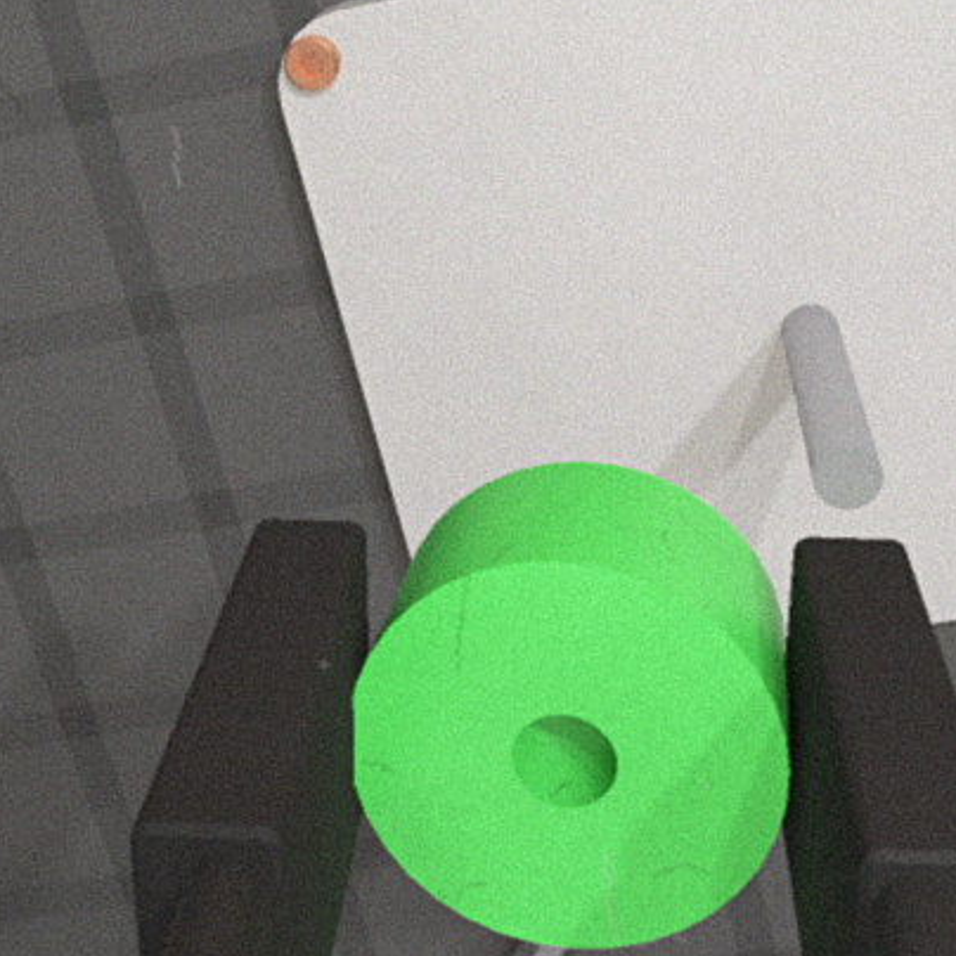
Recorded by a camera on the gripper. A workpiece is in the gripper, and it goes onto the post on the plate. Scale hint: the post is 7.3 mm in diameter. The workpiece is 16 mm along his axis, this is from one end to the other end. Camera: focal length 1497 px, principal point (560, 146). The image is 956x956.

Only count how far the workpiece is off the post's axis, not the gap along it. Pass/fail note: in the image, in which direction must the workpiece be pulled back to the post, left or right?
Right

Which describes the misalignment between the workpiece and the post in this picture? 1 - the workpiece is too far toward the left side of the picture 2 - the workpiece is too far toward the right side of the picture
1

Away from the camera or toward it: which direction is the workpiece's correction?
Away from the camera.

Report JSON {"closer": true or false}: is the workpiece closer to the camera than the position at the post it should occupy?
{"closer": true}

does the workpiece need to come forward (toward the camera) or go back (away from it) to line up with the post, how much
back, 5.2 mm

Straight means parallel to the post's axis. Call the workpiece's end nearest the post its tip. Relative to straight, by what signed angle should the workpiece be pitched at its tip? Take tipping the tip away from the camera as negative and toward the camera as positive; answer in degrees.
+3°

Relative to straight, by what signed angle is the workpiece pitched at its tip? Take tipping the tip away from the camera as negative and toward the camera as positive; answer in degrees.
-3°

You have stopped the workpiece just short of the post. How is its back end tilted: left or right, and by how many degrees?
Left, 4°
